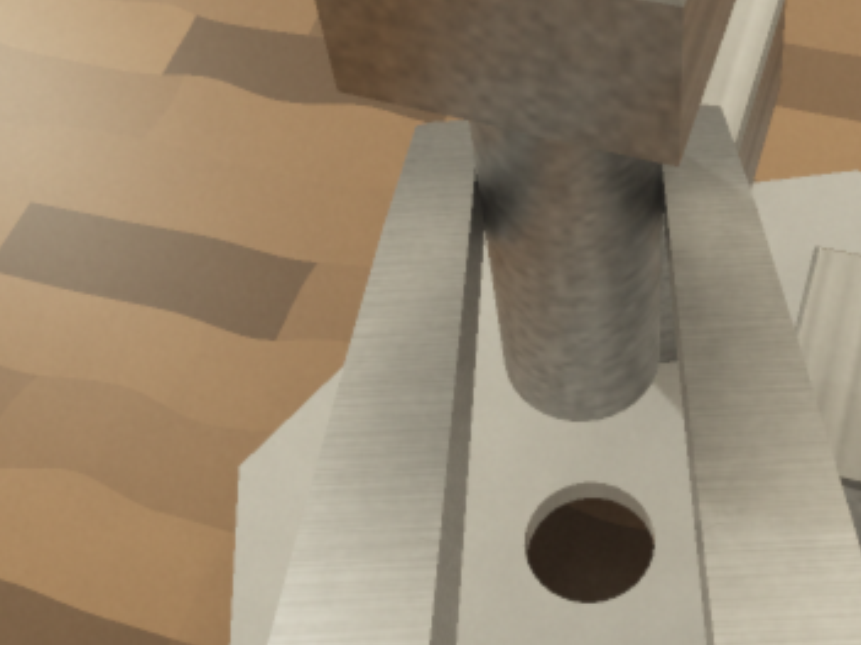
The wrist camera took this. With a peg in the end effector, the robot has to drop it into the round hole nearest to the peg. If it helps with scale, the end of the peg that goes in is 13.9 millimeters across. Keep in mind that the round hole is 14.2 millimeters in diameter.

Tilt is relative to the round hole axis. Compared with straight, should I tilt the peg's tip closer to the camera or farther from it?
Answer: Closer to the camera.
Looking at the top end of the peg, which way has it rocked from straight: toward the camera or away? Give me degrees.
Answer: Toward the camera, 2.6°
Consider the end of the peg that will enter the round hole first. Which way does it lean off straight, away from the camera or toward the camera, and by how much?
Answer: Away from the camera, 2.6°
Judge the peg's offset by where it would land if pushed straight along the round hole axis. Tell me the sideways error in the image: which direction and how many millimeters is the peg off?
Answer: Right, 1 mm
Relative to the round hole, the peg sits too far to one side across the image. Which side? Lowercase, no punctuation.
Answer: right
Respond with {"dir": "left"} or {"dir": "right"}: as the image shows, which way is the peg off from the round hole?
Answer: {"dir": "right"}
